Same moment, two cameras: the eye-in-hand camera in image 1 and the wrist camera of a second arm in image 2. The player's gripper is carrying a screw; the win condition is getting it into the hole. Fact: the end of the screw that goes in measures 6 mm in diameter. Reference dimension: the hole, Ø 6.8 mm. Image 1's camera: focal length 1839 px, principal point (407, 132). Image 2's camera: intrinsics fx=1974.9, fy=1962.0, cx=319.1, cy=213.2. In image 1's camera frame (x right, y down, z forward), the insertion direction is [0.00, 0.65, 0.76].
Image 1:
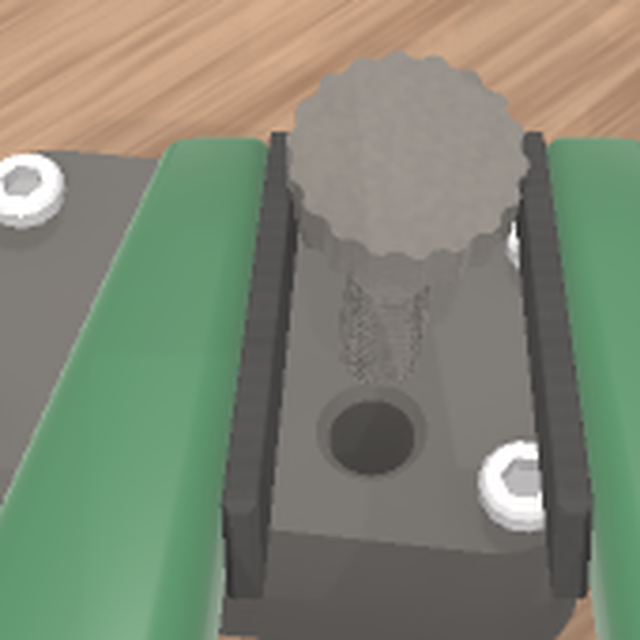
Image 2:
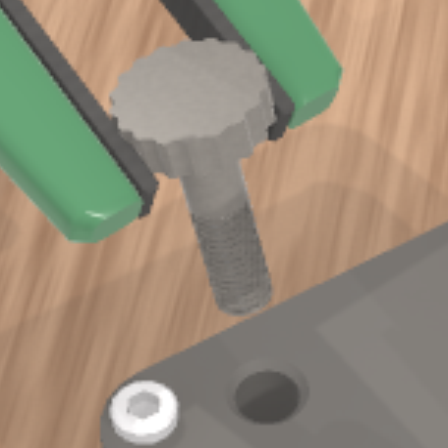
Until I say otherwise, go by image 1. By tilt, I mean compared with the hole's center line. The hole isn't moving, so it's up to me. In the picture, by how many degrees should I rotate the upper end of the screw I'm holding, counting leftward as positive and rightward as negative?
4°
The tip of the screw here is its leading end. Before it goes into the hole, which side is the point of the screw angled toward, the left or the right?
It's angled toward the left.
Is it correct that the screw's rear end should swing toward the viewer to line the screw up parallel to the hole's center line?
no
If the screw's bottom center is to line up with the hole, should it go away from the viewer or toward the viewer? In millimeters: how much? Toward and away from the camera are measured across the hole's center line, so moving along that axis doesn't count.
2.0 mm away
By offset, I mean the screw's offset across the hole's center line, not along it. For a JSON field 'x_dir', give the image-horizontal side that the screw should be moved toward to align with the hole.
left
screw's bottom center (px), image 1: (379, 350)
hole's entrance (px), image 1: (371, 430)
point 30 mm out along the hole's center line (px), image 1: (364, 190)
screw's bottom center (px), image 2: (244, 295)
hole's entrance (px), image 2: (267, 391)
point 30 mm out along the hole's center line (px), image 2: (257, 196)
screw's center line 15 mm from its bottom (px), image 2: (214, 187)
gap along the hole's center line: 14.3 mm
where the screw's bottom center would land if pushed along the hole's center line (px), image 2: (249, 382)
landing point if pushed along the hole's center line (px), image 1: (381, 453)
